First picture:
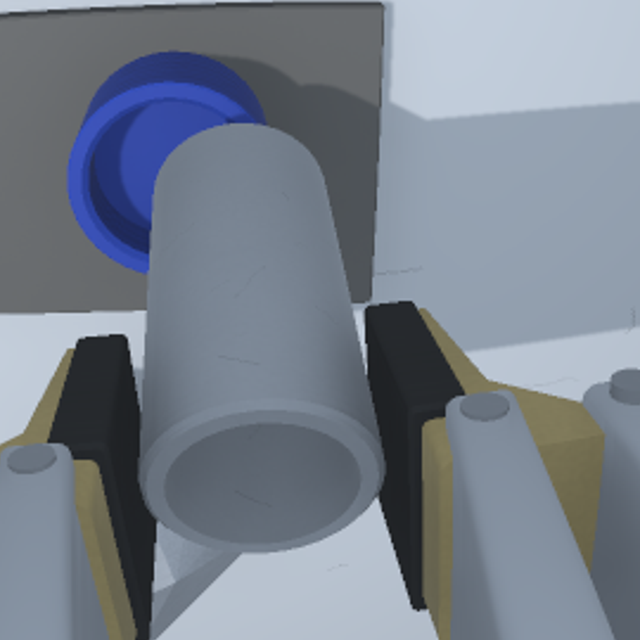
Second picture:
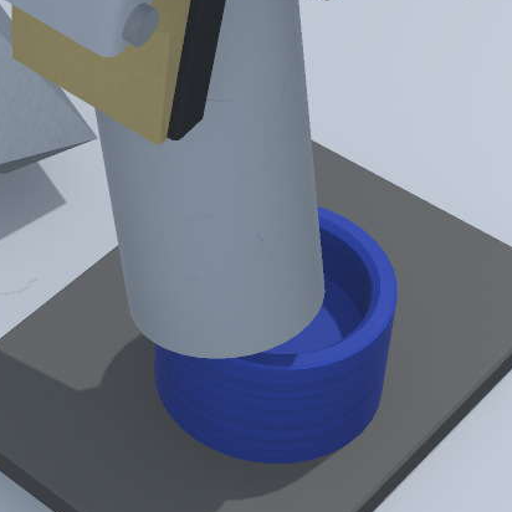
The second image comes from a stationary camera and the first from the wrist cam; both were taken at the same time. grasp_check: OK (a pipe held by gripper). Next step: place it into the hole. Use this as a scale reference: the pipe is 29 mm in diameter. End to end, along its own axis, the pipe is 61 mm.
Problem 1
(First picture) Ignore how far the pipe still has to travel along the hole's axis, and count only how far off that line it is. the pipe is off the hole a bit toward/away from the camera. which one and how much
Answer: away, 1 mm

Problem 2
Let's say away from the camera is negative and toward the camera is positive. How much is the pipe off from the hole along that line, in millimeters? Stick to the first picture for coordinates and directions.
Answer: -1 mm

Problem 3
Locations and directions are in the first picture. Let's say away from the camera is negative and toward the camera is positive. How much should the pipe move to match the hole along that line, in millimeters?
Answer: +1 mm

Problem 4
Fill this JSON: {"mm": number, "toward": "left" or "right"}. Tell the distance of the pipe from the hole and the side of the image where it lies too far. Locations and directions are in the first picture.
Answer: {"mm": 12, "toward": "right"}

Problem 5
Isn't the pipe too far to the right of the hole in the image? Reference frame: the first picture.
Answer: Yes

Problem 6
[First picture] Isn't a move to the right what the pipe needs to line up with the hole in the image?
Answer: No

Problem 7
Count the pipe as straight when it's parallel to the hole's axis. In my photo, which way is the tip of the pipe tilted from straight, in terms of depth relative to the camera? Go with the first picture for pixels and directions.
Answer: Toward the camera
